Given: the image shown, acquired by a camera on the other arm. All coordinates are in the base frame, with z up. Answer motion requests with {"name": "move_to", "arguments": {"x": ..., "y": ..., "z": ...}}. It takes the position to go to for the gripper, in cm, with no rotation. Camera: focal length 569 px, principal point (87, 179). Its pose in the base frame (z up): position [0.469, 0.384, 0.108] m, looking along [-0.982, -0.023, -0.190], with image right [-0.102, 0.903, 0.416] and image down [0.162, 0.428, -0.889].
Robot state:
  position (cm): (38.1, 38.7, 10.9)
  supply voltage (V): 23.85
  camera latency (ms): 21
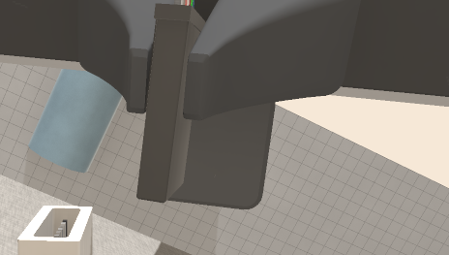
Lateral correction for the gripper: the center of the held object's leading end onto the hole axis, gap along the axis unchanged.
{"name": "move_to", "arguments": {"x": 38.4, "y": 37.2, "z": 10.2}}

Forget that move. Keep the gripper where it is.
{"name": "move_to", "arguments": {"x": 38.1, "y": 38.7, "z": 10.9}}

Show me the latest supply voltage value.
23.85 V
